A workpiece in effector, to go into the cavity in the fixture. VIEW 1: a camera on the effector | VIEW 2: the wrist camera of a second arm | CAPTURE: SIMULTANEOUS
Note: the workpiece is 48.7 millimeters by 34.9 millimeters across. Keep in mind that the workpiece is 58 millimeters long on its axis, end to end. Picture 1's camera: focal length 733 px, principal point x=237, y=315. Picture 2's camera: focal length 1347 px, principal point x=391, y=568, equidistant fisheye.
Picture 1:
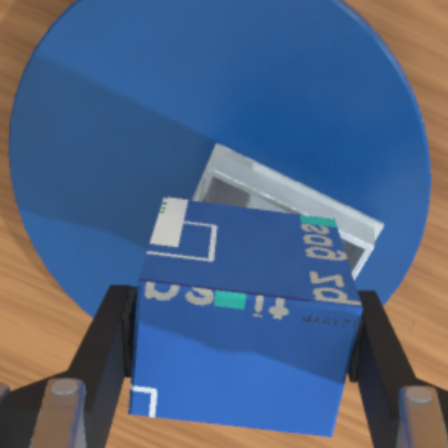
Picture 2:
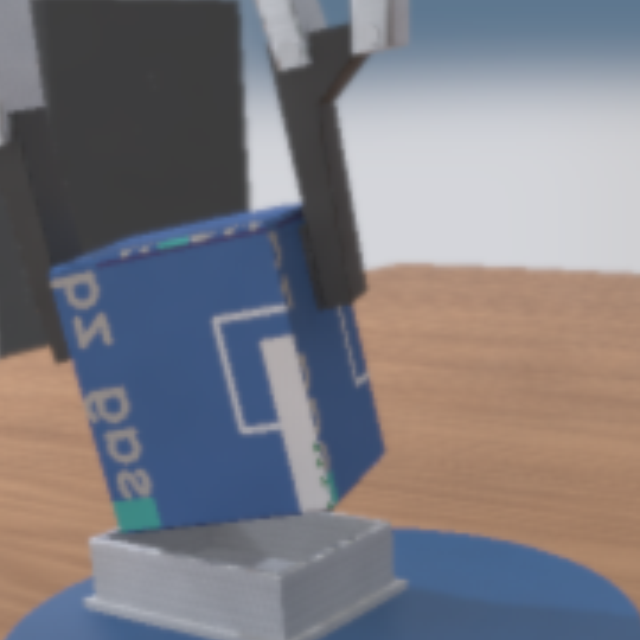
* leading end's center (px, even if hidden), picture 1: x=242, y=263
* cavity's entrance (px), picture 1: x=264, y=262
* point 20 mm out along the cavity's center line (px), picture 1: x=254, y=292
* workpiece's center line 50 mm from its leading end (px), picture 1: x=240, y=348
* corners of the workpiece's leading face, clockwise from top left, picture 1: x=167, y=199, x=330, y=220, x=310, y=321, x=158, y=303
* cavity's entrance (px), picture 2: x=238, y=529
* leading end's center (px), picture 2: x=256, y=495
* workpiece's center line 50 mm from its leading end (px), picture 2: x=198, y=267
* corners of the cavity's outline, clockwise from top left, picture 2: x=100, y=537, x=207, y=494, x=379, y=522, x=277, y=572
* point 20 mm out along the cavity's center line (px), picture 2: x=232, y=440
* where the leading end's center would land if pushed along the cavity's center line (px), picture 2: x=259, y=535
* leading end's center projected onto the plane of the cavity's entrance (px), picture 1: x=247, y=250

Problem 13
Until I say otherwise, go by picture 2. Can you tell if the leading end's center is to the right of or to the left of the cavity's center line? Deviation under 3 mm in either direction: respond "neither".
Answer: right

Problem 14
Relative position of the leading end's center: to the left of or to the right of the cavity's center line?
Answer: right

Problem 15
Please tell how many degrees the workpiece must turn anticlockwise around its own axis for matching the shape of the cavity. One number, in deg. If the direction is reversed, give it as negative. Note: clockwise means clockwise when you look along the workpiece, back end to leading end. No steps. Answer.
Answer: -16

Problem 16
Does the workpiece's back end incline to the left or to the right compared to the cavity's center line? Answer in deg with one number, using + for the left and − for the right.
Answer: 10

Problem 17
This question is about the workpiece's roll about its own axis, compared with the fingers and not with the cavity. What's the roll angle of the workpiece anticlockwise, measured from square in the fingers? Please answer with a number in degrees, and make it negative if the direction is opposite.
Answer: -6

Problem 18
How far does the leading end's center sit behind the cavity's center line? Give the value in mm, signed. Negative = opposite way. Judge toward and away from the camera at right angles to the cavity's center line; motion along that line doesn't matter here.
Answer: -5

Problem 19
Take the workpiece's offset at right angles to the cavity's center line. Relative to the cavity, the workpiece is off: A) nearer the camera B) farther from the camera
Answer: A

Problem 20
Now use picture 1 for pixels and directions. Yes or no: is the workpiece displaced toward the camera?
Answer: Yes

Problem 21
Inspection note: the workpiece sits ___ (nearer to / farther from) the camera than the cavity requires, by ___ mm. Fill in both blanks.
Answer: Nearer to, 2 mm

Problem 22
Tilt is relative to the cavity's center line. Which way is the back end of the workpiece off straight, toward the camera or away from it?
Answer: Toward the camera, by 5°.
